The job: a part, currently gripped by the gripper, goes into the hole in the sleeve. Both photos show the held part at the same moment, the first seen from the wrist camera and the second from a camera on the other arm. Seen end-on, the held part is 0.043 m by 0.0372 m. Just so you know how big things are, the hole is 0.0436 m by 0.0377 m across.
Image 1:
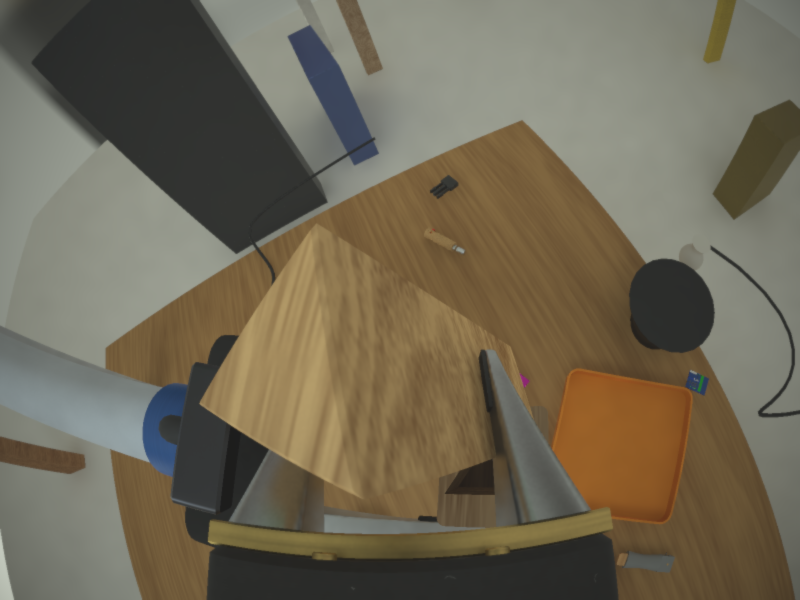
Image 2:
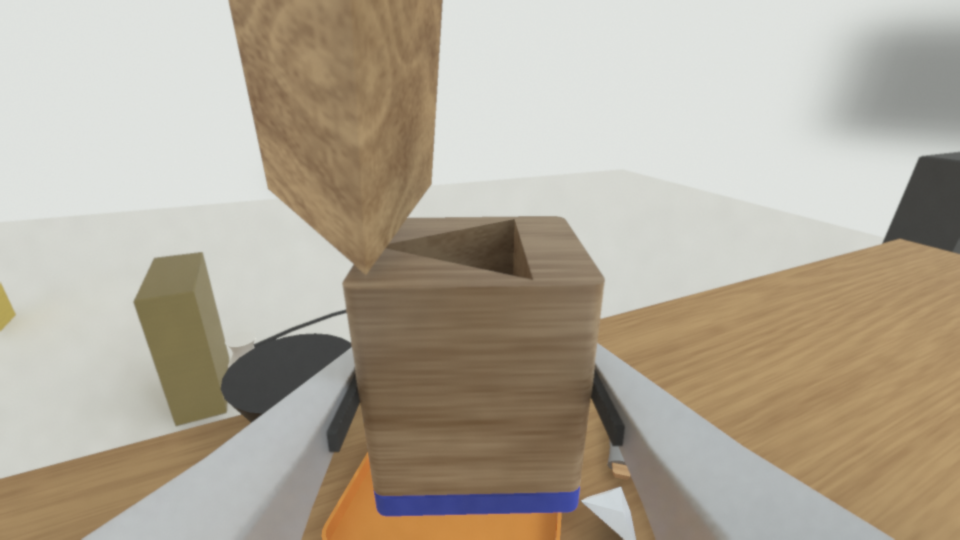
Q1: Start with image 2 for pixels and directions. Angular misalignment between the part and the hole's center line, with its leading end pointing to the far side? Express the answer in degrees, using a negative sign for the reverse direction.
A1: 17
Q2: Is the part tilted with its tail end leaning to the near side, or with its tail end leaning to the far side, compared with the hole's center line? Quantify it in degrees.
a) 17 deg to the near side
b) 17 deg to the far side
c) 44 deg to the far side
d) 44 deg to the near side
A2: a
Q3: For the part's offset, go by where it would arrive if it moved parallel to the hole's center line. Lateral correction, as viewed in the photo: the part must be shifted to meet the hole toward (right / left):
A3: Right
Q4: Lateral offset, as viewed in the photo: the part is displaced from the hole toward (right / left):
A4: Left
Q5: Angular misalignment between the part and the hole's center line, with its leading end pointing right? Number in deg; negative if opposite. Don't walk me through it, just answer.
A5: -5
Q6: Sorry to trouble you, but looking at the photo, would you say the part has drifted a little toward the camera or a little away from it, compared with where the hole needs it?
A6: away
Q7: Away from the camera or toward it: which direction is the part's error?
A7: Away from the camera.
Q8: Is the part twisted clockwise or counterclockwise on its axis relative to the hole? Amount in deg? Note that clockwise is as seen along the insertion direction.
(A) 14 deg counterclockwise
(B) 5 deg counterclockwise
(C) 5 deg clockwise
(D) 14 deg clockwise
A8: D
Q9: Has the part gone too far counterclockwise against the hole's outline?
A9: No
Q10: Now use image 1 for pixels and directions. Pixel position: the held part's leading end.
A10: (499, 401)
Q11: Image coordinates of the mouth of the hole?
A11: (493, 467)
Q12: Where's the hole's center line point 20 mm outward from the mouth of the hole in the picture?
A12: (493, 468)
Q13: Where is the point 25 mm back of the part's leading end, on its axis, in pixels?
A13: (481, 399)
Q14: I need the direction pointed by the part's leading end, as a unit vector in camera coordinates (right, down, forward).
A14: [0.51, 0.28, 0.81]
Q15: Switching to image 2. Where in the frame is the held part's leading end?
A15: (357, 213)
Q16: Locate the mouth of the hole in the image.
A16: (473, 244)
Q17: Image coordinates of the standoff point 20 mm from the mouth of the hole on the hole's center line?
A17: (472, 166)
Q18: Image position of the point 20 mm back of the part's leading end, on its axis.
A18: (352, 138)
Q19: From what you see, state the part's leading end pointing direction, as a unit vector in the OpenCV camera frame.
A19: [-0.12, 0.76, 0.63]
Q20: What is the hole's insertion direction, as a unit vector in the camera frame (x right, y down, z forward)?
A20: [0.01, 0.91, 0.41]
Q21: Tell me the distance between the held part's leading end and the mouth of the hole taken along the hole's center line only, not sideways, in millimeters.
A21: 8
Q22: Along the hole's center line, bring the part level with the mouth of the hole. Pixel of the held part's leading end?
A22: (361, 243)
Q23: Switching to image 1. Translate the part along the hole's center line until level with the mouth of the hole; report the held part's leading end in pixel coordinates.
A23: (499, 404)
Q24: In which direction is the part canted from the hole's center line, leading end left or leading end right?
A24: Right
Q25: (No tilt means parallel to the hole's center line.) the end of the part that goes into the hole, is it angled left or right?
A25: right
